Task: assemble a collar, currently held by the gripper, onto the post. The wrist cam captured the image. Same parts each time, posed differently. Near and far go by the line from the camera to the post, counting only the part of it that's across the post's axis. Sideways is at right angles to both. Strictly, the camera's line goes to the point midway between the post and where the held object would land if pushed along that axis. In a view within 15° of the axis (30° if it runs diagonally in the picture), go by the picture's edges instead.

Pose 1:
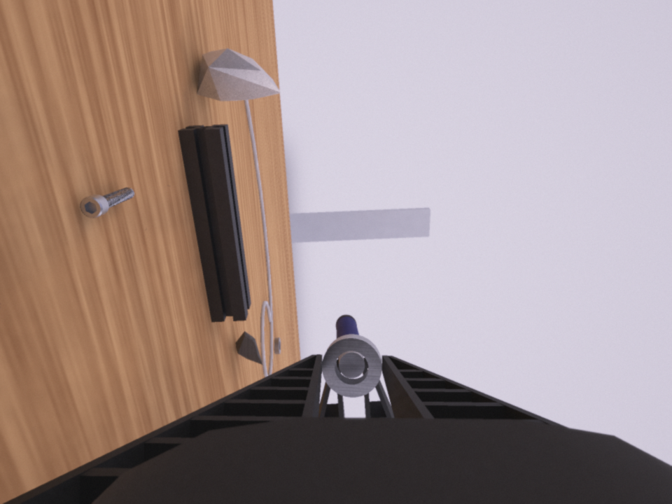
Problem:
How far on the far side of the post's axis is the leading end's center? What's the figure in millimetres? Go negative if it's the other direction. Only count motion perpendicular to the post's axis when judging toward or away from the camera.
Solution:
-2.3
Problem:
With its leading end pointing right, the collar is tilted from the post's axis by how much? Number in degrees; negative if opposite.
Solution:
6
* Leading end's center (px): (352, 362)
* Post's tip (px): (351, 365)
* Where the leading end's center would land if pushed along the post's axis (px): (352, 358)
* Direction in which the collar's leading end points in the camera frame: [0.10, -0.03, 0.99]

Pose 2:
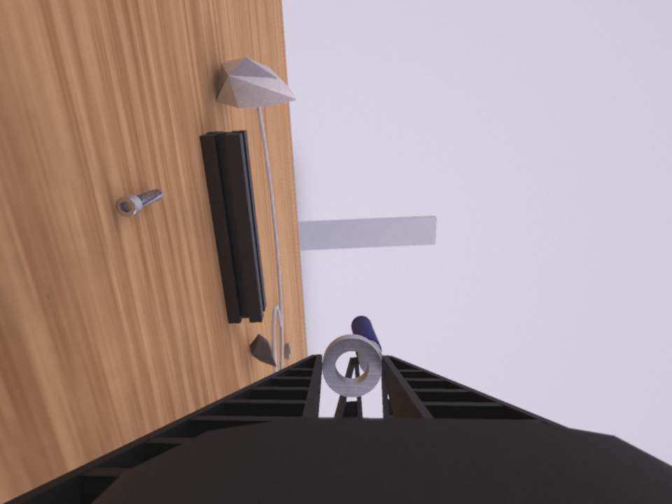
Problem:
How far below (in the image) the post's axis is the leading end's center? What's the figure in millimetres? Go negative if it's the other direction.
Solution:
-2.1
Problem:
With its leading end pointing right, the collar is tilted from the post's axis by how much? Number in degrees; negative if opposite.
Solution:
0
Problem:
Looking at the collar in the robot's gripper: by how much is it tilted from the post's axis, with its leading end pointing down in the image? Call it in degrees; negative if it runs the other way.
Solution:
-3
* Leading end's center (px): (351, 362)
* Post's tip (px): (371, 361)
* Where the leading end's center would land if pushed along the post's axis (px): (350, 356)
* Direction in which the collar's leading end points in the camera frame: [0.01, -0.05, 1.00]

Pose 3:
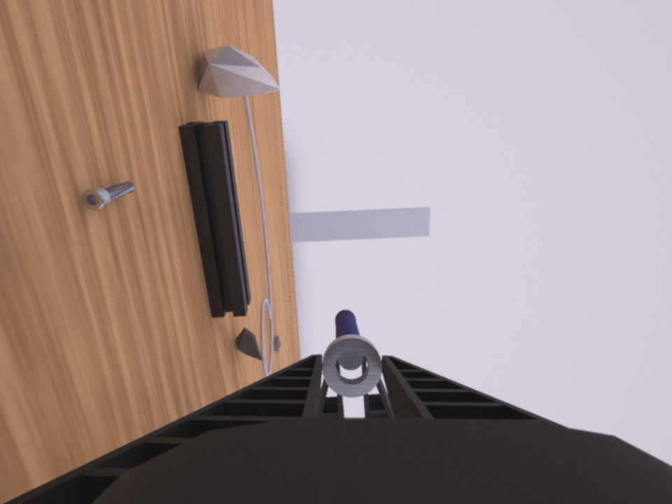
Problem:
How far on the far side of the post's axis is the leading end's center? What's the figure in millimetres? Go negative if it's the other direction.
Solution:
0.0
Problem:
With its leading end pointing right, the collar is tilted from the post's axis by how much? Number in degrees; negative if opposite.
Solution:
0
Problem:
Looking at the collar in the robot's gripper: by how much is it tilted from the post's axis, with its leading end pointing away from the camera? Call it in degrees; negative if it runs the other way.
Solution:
0
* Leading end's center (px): (351, 362)
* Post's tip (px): (350, 357)
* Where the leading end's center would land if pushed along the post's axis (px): (350, 357)
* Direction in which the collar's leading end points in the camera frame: [0.00, -0.03, 1.00]

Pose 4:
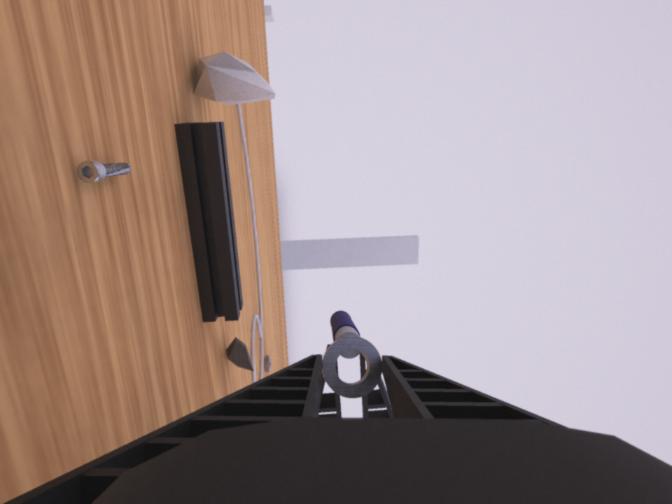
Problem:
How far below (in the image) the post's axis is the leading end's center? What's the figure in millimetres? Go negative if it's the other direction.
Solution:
6.6
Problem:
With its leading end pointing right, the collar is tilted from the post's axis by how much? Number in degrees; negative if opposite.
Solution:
-3
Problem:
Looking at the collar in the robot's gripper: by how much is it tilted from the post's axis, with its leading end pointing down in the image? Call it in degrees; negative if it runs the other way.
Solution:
10
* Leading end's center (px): (350, 365)
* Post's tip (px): (349, 345)
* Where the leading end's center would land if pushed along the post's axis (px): (350, 364)
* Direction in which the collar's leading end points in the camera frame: [-0.09, 0.22, 0.97]

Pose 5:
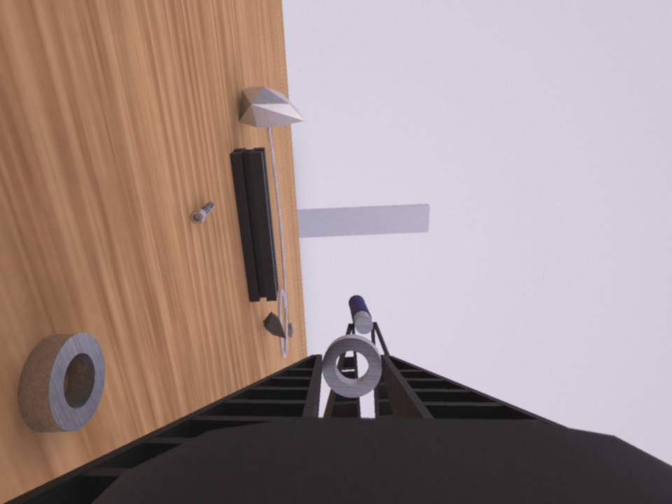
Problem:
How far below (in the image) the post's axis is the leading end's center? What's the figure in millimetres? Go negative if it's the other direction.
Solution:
-1.8
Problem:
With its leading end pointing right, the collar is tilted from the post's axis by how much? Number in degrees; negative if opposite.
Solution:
5
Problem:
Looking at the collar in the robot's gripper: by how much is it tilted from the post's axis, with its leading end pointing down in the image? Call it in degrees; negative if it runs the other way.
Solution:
1
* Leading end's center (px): (352, 362)
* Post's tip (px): (364, 325)
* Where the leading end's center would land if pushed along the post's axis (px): (346, 321)
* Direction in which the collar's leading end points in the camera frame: [0.09, -0.03, 1.00]

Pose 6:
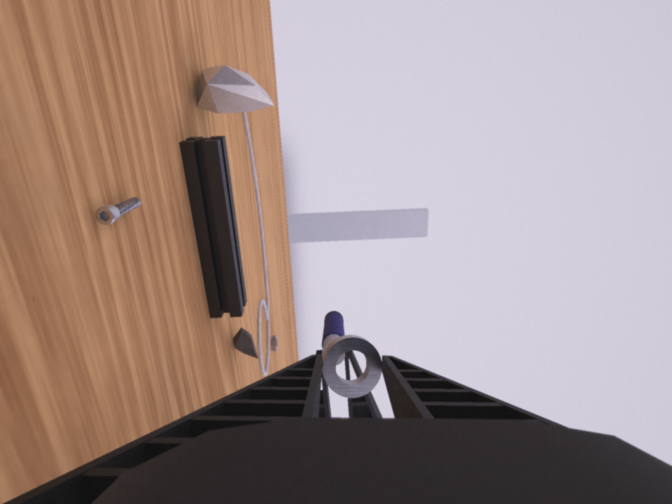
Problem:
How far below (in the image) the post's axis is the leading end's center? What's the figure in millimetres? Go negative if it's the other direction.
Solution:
-3.3
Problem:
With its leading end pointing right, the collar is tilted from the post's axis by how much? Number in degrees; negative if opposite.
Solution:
-6
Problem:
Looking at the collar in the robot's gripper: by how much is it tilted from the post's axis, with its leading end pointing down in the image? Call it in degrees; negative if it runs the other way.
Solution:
4
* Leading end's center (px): (350, 363)
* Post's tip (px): (333, 354)
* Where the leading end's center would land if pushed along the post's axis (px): (347, 346)
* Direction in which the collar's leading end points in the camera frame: [-0.11, 0.04, 0.99]

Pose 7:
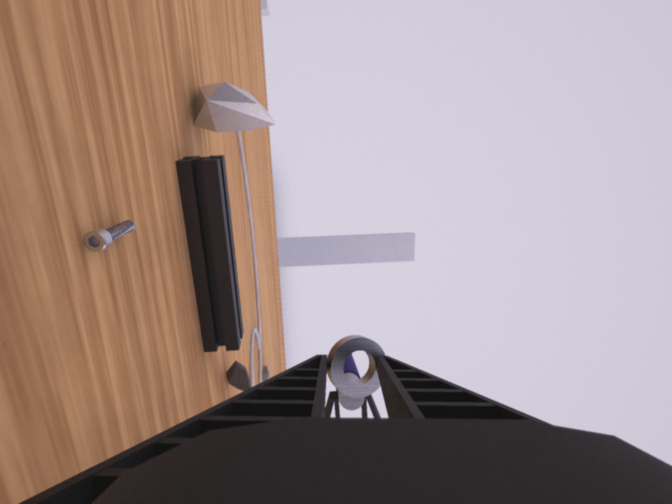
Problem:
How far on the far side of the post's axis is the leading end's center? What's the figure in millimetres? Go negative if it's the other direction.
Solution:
-12.4
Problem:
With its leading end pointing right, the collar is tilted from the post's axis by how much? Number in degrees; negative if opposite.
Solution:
-14
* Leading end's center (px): (353, 363)
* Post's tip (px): (351, 397)
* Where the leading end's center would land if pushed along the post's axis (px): (352, 360)
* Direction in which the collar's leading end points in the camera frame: [-0.29, 0.03, 0.96]

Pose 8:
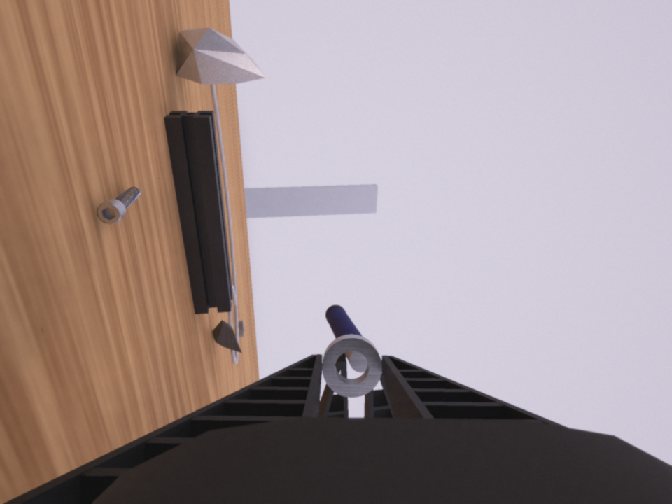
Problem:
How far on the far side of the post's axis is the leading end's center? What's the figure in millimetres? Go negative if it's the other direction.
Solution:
-5.2
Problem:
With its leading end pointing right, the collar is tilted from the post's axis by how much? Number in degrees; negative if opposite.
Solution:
5
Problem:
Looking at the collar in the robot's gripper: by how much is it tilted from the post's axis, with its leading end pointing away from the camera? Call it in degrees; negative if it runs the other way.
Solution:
7
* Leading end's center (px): (351, 362)
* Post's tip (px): (361, 360)
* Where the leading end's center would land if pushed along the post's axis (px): (346, 353)
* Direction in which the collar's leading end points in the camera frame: [0.00, -0.03, 1.00]
